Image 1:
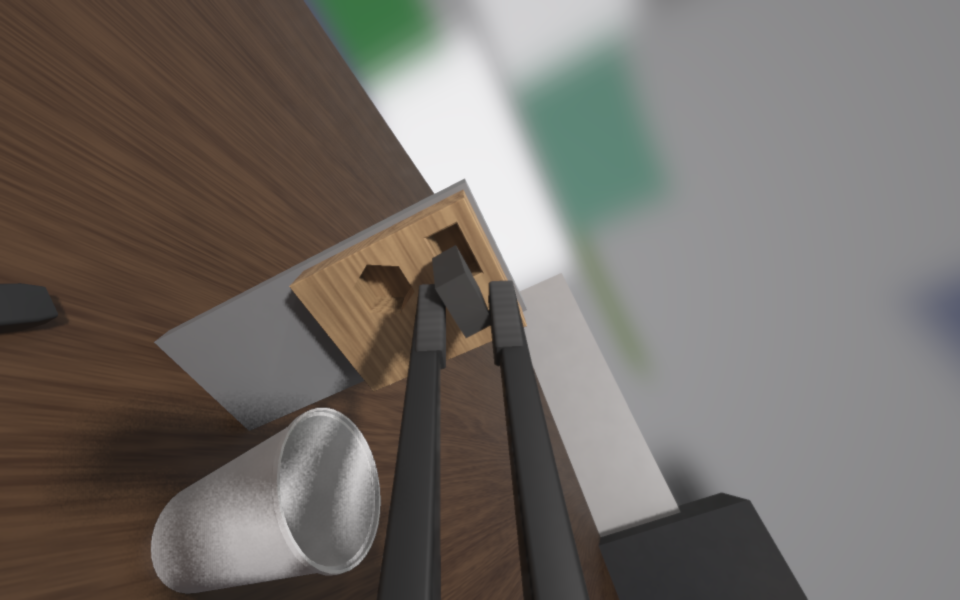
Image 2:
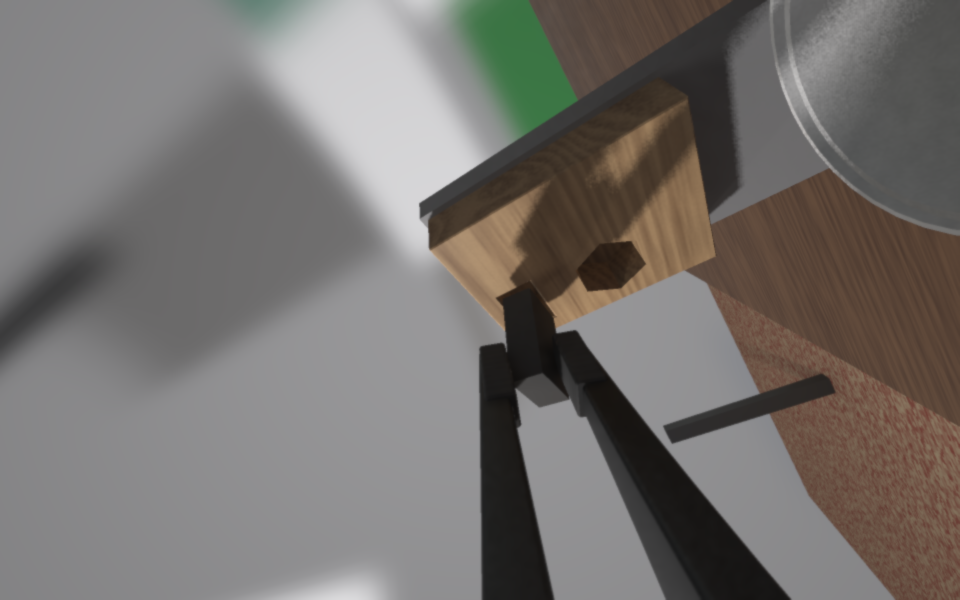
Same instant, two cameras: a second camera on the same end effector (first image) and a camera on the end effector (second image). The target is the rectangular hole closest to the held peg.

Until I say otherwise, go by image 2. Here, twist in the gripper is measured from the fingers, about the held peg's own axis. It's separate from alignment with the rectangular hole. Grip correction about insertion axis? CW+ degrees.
+25.0°
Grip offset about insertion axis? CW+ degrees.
-25.0°
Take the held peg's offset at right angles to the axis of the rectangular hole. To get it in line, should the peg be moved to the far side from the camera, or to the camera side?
To the far side from the camera, 4.8 mm.
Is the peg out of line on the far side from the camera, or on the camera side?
On the camera side, 4.8 mm.
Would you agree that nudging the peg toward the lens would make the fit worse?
Yes
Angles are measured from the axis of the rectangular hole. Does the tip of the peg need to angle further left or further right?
Further left
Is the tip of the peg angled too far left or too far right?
Too far right
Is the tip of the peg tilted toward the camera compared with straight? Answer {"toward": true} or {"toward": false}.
{"toward": true}
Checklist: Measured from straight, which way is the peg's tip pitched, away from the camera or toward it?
The tip is pitched 2.9° toward the camera.
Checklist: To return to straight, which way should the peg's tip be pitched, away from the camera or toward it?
The tip should be pitched 2.9° away from the camera.
